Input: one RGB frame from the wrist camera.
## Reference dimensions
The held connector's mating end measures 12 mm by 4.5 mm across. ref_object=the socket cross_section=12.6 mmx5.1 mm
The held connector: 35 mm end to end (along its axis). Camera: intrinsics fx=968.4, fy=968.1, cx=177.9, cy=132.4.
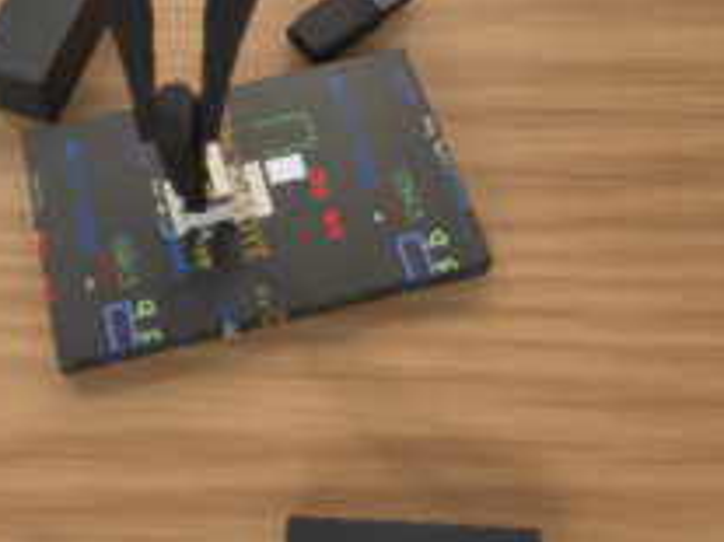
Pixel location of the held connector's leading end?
x=196, y=187
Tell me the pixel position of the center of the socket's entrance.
x=198, y=172
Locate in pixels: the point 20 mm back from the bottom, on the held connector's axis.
x=184, y=147
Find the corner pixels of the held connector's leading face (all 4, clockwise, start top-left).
x=186, y=162, x=206, y=161, x=207, y=212, x=186, y=214
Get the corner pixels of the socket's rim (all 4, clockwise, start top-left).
x=181, y=150, x=203, y=145, x=216, y=193, x=194, y=198
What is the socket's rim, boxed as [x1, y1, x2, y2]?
[181, 145, 216, 198]
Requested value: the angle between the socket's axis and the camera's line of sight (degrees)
28
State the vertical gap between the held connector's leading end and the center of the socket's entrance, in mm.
6
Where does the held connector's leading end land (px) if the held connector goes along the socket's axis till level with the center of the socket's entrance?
x=198, y=200
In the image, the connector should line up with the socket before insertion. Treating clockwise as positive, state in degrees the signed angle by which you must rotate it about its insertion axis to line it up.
-13°
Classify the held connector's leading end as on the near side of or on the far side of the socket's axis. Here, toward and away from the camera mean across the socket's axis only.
near side
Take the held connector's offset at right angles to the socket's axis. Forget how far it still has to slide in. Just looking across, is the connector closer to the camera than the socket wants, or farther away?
closer
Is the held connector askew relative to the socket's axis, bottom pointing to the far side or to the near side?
far side
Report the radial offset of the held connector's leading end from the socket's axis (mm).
7
